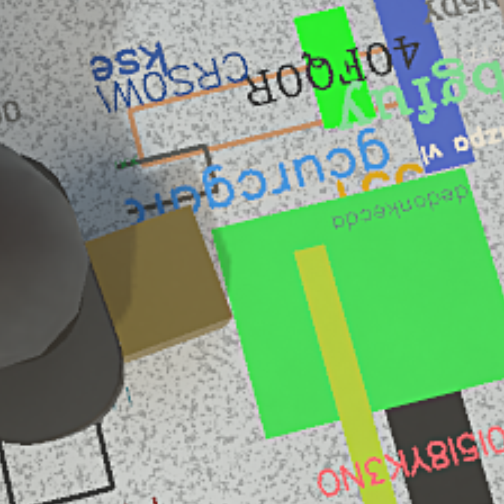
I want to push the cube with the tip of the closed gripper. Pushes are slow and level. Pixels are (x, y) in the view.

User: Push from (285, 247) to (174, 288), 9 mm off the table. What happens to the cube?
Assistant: It slides along with almost no turn.
